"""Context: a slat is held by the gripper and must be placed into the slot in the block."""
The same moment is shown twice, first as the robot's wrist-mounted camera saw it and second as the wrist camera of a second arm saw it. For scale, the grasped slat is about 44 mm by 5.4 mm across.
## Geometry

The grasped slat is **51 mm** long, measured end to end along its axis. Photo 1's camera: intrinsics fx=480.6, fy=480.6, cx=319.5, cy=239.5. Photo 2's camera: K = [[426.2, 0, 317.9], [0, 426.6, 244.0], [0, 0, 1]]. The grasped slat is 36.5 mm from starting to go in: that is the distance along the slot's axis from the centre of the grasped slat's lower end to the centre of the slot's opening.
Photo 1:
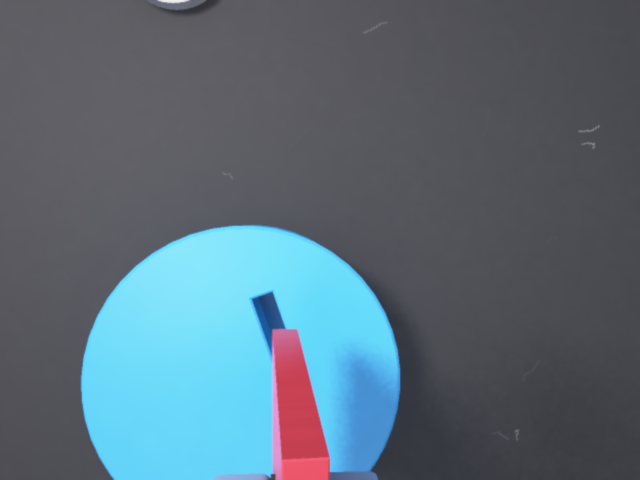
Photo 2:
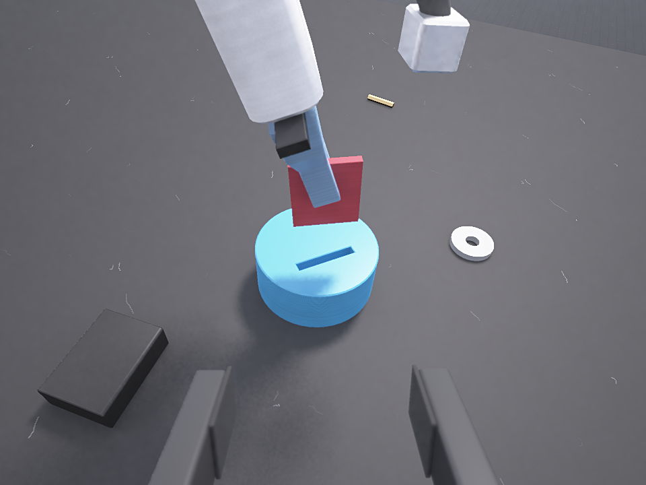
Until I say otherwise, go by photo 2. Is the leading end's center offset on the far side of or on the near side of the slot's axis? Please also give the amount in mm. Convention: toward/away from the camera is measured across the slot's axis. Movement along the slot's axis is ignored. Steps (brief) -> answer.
Photo 2: leading end at (325, 221), slot at (325, 257)
Photo 1: leading end at (284, 426), slot at (287, 367)
Let g be the gap along the axis, d the offset away from photo 2's camera, and s the offset to the right in photo 2
s ≈ -2.3 mm
In photo 2 it looks 24.4 mm out along the axis: 0.66 g + 0.75 d = 24.4
In photo 1 it looks -0.8 mm across the axis (right is positive): -0.98 d + 0.19 s = -0.8
Solving: g = 36.5 mm, d = 0.4 mm
So: 0.4 mm to the far side

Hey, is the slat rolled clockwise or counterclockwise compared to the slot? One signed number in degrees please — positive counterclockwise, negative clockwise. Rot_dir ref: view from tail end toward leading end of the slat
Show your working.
Across its leading end, its midline runs from (292, 224) to (357, 218)
Matched to the slot, that would run from (295, 232) to (354, 211)
So it's rolled about 19° clockwise
So: -19

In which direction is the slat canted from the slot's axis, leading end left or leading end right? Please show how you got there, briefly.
Leading end at (325, 221)
10 mm back along its center line: (325, 211)
If it were straight, that would be at (326, 210)
The difference has a component of 0.8 px left
At about 1.52 px/mm, that's 0.8 / 1.52 = 0.5 mm
Its tail end leans asin(0.5 / 10) = 3° that way, so its leading end points right
So: Right

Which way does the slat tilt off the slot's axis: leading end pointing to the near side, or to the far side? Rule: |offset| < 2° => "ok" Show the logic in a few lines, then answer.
If it were straight, the slat would be seen about 46° from end-on
It's seen about 43° from end-on
Its tail end leans 46 - 43 = 3° to the near side, so its leading end points to the far side
So: Far side
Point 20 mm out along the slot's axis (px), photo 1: (287, 390)
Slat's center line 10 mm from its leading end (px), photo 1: (286, 450)
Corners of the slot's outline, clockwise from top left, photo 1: (251, 299), (272, 291), (322, 433), (301, 441)
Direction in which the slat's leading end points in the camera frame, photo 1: [-0.12, -0.10, 0.99]
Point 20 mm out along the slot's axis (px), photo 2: (327, 239)
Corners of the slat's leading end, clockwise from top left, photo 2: (292, 221), (357, 216), (358, 221), (293, 227)
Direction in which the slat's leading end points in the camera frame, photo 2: [0.02, 0.64, 0.77]
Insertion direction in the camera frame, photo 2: [-0.04, 0.68, 0.73]
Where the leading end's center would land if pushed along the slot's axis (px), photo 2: (322, 257)
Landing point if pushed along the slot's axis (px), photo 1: (284, 374)

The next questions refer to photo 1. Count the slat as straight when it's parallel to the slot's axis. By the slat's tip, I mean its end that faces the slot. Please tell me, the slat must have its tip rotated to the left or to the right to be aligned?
To the right.
